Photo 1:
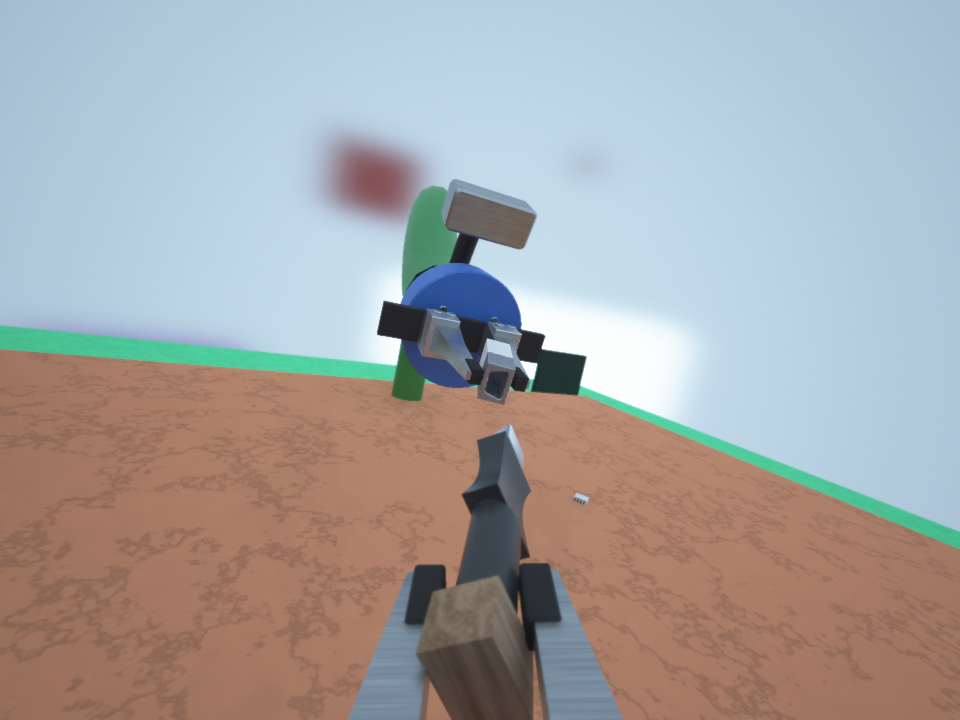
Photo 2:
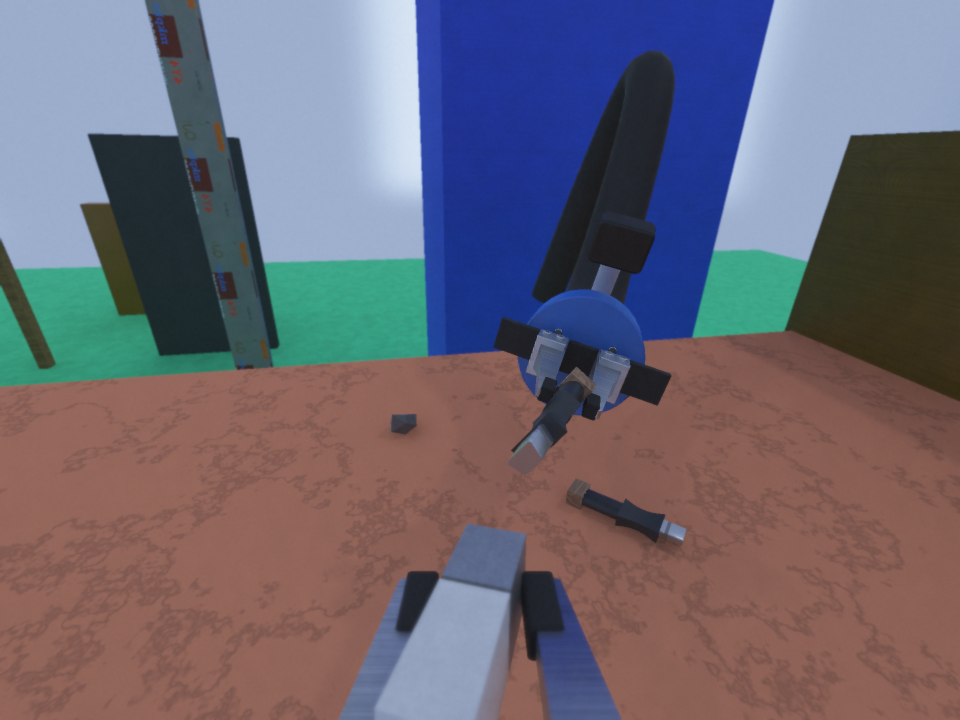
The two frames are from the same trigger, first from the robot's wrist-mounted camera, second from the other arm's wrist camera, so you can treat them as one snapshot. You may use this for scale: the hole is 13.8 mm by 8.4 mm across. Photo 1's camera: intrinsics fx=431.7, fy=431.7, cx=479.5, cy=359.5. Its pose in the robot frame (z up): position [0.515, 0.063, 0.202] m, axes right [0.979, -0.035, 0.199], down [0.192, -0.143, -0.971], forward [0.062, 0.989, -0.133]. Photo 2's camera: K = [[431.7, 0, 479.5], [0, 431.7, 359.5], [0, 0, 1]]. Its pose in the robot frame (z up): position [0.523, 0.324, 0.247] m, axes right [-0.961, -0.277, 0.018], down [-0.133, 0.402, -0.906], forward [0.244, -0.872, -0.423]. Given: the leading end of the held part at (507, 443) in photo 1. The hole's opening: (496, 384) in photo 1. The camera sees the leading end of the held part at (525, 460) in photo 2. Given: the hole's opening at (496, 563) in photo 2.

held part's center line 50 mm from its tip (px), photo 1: (494, 539)
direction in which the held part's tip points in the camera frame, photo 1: [0.12, -0.27, 0.95]
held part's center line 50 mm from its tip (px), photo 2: (559, 410)
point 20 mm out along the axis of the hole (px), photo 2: (514, 512)
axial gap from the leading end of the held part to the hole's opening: 52.1 mm
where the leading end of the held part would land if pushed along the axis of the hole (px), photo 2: (486, 565)
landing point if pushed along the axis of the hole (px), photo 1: (500, 387)
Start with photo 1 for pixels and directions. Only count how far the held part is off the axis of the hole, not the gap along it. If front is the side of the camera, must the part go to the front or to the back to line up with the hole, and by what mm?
To the front, 1.8 mm.
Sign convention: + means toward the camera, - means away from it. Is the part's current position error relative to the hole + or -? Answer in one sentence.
The error is -.
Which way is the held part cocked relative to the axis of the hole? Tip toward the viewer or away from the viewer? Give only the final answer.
away
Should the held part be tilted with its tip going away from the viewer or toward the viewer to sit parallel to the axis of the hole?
toward
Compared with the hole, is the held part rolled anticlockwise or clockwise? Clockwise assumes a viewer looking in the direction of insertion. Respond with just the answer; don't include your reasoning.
anticlockwise
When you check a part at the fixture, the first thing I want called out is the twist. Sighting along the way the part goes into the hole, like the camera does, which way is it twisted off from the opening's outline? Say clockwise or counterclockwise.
counterclockwise
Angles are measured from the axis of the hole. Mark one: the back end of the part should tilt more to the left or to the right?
right
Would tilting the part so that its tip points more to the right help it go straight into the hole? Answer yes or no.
no
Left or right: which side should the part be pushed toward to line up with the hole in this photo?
left
